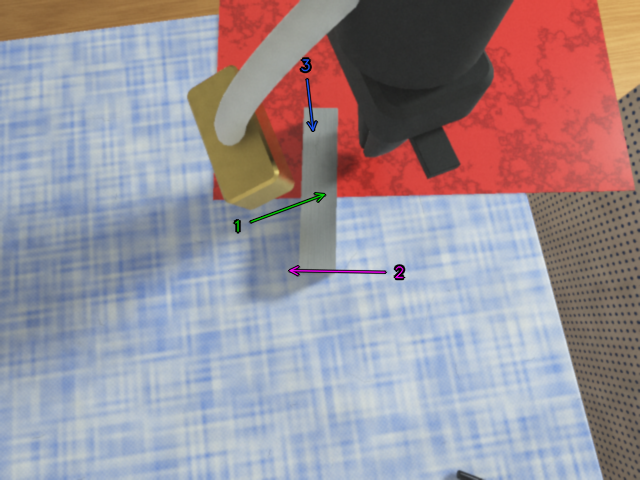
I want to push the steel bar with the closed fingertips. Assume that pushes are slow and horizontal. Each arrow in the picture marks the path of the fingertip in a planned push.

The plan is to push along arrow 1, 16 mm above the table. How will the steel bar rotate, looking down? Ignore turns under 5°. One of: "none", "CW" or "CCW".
CCW

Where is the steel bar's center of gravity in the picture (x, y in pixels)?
(319, 190)
